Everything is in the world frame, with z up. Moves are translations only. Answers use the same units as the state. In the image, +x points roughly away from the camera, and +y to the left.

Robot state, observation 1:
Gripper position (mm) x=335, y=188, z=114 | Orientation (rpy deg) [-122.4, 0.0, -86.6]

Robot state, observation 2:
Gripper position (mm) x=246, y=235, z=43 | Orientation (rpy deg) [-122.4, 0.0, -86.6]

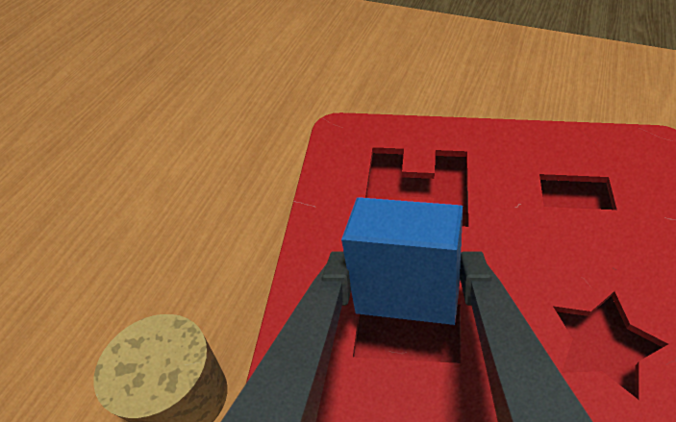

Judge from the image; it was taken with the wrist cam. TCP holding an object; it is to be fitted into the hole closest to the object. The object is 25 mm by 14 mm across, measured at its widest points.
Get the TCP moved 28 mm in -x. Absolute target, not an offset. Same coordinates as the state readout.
x=218, y=235, z=43
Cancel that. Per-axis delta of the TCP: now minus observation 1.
x=-89, y=47, z=-71
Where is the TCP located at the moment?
x=246, y=235, z=43
